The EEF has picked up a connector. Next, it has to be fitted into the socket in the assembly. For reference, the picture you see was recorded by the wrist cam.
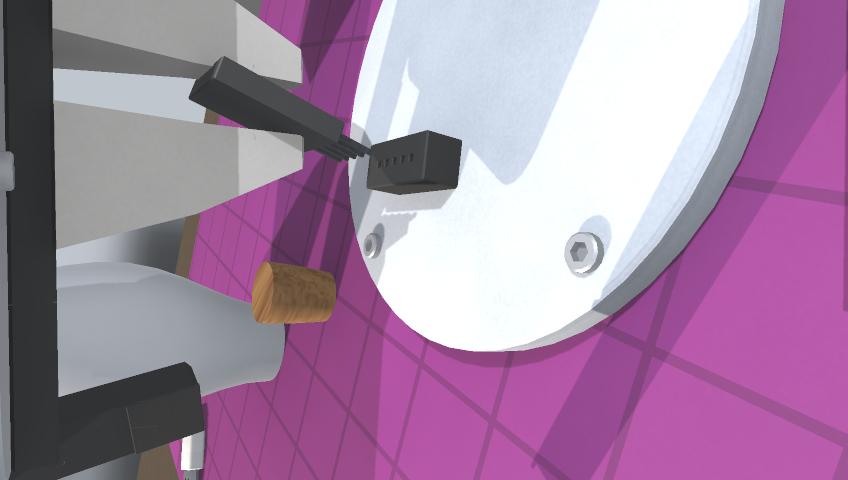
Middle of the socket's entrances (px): [394, 161]
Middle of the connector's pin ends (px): [355, 157]
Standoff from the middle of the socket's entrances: 10.5 mm
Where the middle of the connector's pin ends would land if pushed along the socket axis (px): [395, 166]
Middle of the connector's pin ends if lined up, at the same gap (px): [354, 151]
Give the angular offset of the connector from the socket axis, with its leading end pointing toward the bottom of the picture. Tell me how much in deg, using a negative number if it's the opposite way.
13.0
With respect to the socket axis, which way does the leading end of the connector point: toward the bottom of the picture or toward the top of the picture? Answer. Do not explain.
Down
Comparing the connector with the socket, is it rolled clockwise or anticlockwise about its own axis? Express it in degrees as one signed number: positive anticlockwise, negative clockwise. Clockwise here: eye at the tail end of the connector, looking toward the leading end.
0.1
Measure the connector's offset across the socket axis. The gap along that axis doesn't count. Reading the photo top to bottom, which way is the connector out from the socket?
Toward the bottom
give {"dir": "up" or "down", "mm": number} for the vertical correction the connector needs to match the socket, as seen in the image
{"dir": "up", "mm": 1.1}
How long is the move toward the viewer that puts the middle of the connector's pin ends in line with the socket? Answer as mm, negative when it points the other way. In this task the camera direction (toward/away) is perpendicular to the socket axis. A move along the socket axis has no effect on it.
-1.2
